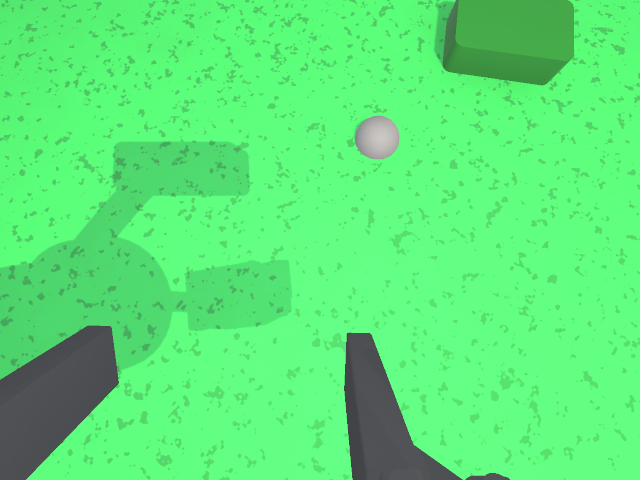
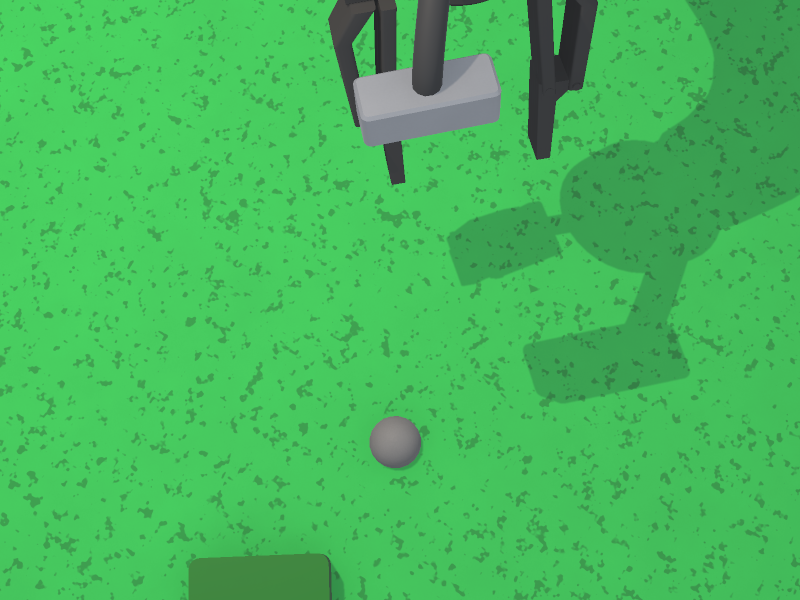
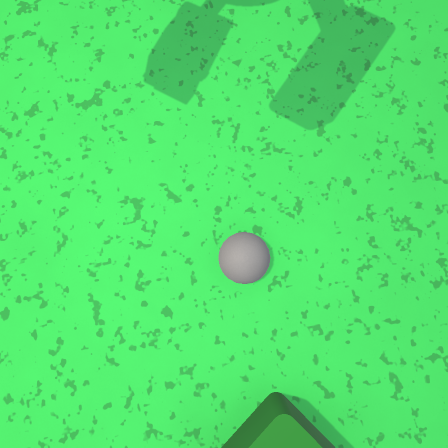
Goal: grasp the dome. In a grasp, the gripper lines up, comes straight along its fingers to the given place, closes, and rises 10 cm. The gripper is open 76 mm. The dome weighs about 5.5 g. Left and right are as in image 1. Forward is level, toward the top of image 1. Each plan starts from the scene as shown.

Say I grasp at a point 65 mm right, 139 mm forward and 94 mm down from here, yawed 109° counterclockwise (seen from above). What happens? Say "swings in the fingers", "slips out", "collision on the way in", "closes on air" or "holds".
holds

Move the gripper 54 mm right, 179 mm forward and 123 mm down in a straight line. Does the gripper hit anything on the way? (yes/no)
yes
